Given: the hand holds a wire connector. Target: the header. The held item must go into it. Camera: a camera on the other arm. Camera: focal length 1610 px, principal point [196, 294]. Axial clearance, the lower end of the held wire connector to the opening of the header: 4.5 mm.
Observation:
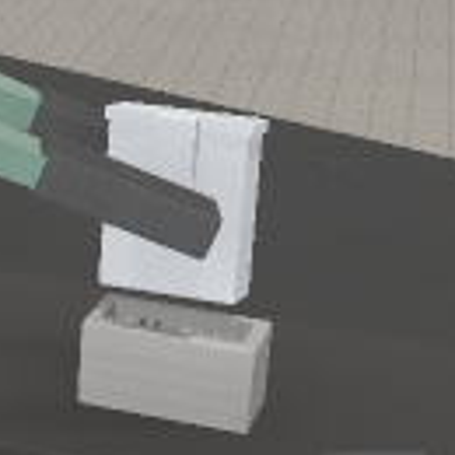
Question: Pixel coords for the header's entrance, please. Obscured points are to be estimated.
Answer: [178, 320]
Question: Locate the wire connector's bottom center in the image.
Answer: [173, 290]
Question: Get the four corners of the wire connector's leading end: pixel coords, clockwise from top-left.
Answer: [99, 284], [116, 275], [248, 296], [233, 305]
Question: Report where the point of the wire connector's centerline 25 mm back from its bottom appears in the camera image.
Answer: [185, 136]
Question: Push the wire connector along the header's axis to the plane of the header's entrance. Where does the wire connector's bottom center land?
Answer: [171, 315]
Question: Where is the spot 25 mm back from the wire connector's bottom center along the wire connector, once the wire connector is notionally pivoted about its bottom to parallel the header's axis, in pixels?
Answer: [184, 142]
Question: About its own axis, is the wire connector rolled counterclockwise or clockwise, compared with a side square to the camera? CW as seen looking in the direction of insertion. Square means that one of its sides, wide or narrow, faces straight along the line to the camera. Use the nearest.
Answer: Clockwise
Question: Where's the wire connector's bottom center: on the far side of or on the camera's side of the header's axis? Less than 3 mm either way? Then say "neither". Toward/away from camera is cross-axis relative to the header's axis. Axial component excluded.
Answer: neither
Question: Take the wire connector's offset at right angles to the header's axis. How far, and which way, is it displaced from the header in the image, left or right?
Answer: 1.1 mm left
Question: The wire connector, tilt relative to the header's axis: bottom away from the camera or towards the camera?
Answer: Towards
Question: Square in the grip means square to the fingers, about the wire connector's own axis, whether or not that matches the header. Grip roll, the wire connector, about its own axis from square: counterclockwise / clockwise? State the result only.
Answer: Clockwise
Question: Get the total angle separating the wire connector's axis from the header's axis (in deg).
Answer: 9°
